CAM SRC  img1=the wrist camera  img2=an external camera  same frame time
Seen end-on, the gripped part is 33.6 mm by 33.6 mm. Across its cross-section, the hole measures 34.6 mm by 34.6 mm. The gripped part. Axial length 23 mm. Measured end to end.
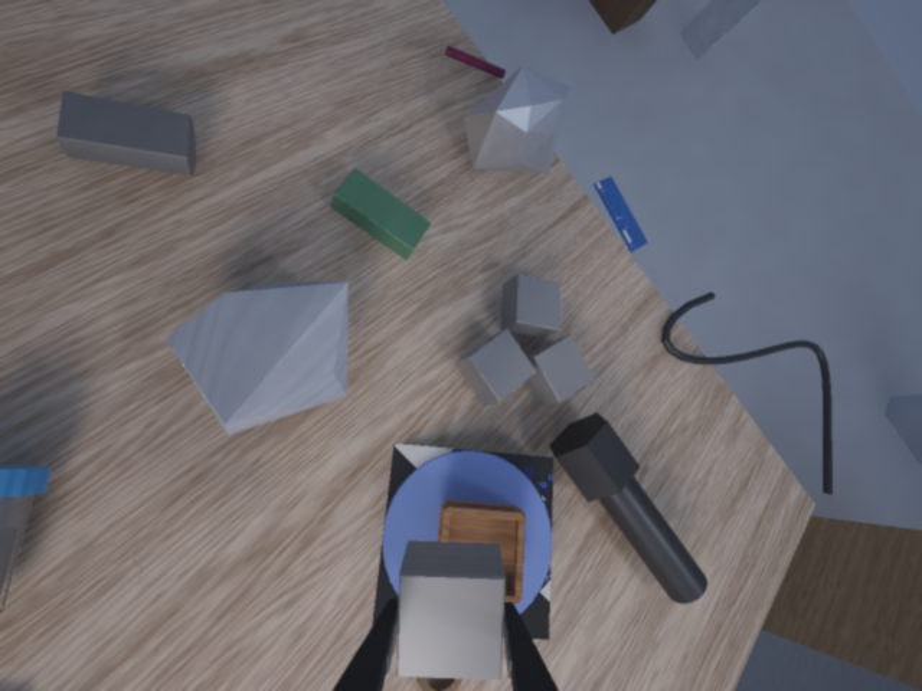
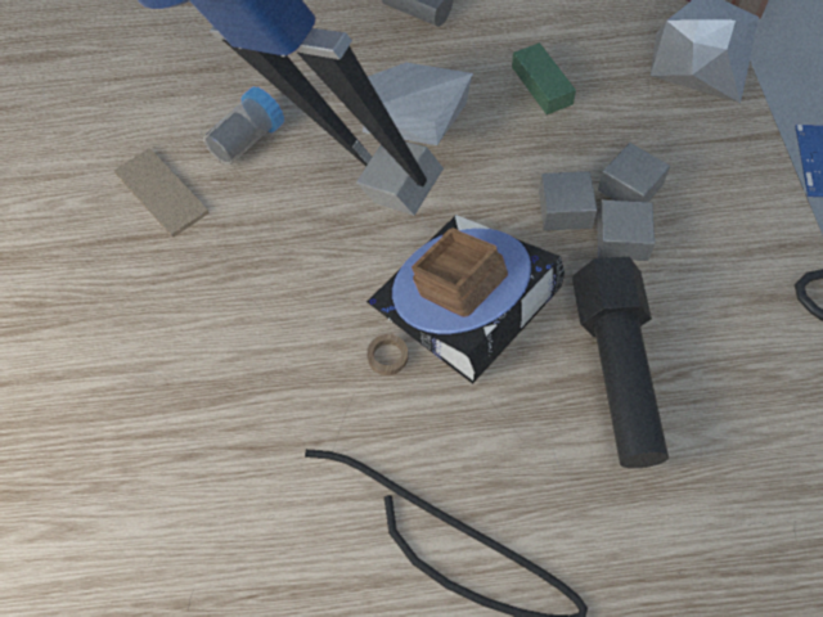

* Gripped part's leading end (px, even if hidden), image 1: (452, 586)
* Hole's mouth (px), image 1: (482, 554)
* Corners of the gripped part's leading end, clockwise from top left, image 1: (409, 541), (497, 544), (494, 630), (407, 627)
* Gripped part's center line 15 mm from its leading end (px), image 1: (451, 612)
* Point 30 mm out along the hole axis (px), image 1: (487, 569)
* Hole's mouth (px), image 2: (453, 257)
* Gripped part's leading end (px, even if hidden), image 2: (409, 186)
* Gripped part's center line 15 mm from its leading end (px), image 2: (396, 172)
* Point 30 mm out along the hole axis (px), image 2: (440, 222)
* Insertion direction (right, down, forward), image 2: [0.30, 0.66, 0.69]
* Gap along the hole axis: 54 mm
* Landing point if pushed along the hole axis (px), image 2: (435, 251)
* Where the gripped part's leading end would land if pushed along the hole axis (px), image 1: (450, 555)
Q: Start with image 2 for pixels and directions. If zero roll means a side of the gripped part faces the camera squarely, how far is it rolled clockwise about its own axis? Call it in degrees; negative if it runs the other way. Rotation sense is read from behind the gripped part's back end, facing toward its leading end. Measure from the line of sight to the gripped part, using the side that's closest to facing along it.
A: -23
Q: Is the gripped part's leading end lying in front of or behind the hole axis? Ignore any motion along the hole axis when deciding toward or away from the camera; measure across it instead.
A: Behind
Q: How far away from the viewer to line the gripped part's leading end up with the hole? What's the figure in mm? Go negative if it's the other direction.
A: -12
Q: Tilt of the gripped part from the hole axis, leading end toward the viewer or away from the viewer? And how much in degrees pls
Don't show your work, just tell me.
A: 9° away
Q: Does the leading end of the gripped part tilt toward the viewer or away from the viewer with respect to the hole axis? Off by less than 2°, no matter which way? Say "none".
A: Away
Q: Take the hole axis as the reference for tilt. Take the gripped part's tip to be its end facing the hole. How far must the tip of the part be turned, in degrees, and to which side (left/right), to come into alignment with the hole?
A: 14 degrees, left
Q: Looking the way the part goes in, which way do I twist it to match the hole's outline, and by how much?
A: Clockwise, 3°
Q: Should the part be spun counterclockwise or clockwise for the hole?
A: Clockwise
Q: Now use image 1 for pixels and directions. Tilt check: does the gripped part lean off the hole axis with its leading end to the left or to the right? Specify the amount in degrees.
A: 2° right
